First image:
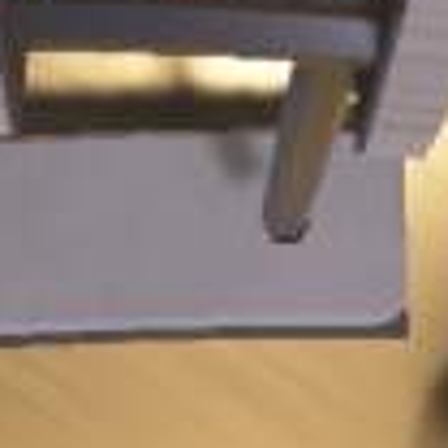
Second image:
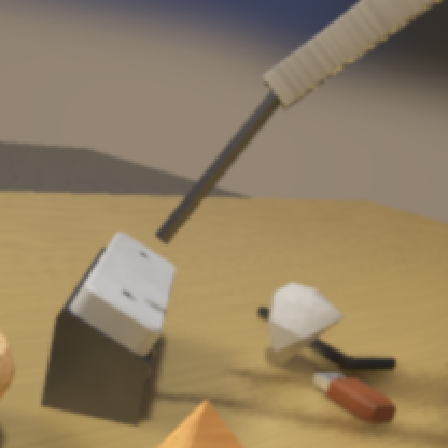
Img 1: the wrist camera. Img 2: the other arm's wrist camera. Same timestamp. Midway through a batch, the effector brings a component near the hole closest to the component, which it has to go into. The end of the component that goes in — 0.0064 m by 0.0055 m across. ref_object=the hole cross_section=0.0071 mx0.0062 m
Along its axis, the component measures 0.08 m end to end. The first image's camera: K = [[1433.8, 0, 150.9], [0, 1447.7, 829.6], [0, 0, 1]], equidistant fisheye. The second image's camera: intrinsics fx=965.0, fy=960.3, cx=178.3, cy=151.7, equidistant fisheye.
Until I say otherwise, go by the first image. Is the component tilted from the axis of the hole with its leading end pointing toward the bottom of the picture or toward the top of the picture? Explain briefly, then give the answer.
Leading end at [283, 218]
50 mm back along its center line: [312, 117]
If it were straight, that would be at [336, 162]
The difference has a component of 45.3 px toward the top of the picture
At about 9.54 px/mm, that's 45.3 / 9.54 = 4.7 mm
Its tail end leans asin(4.7 / 50) = 5° that way, so its leading end points toward the bottom of the picture
=> Down

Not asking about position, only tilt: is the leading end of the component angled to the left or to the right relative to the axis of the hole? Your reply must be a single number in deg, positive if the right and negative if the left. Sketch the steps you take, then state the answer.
Leading end at [283, 218]
50 mm back along its center line: [312, 117]
If it were straight, that would be at [336, 162]
The difference has a component of 23.6 px to the left
At about 9.86 px/mm, that's 23.6 / 9.86 = 2.4 mm
Its tail end leans asin(2.4 / 50) = 3° that way, so its leading end points to the right
=> +3

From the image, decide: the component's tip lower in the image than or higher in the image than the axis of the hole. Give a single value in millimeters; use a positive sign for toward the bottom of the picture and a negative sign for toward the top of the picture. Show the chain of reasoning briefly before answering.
Leading end at [283, 218], hole at [286, 222]
Gap along the axis ≈ 21.8 mm
Pushed straight in, it lands at [268, 234]
Its miss has a component of 12.5 px toward the bottom of the picture
Scale that way ≈ 6.53 px/mm
Offset = 12.5 / 6.53 = 1.9 mm
=> +1.9

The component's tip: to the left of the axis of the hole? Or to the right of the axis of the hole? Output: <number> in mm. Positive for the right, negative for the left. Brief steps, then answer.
Leading end at [283, 218], hole at [286, 222]
Gap along the axis ≈ 21.8 mm
Pushed straight in, it lands at [268, 234]
Its miss has a component of 18.1 px to the left
Scale that way ≈ 6.66 px/mm
Offset = 18.1 / 6.66 = 2.7 mm
=> -2.7
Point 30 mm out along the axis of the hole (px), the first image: [311, 197]
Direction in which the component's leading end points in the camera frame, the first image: [0.03, -0.21, 0.98]
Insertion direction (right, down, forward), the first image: [-0.02, -0.30, 0.95]
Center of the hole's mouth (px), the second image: [130, 295]
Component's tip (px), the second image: [160, 239]
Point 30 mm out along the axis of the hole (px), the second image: [178, 224]
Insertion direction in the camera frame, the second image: [-0.55, 0.83, 0.10]
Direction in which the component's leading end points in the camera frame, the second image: [-0.63, 0.78, 0.05]
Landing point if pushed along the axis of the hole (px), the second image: [126, 291]

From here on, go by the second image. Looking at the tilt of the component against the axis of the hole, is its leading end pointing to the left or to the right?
Left

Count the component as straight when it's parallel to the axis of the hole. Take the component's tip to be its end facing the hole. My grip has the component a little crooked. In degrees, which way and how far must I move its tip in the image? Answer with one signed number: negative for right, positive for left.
-5°
